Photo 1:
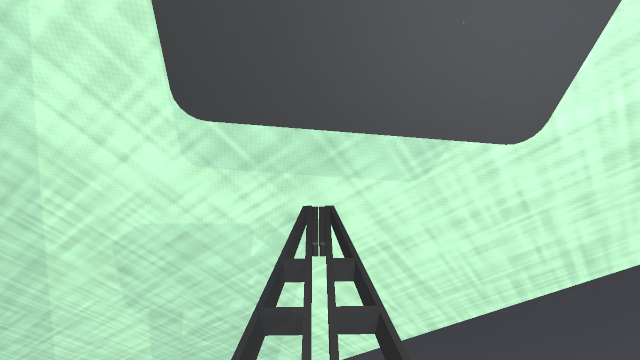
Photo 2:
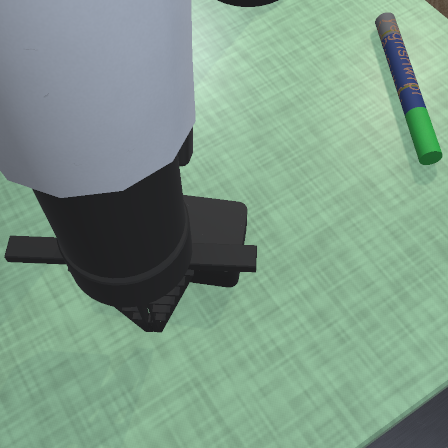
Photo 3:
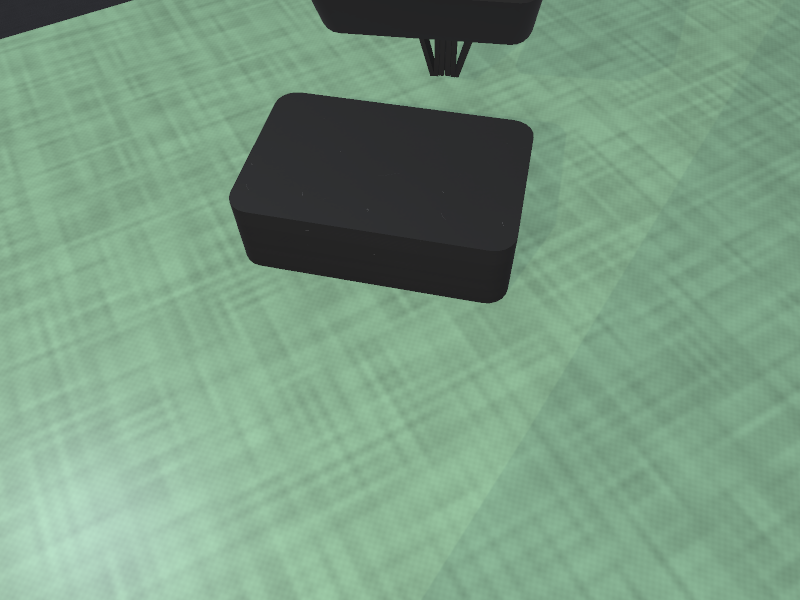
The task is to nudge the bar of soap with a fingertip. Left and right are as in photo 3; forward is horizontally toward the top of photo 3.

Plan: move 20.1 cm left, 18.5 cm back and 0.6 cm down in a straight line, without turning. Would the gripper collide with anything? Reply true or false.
true
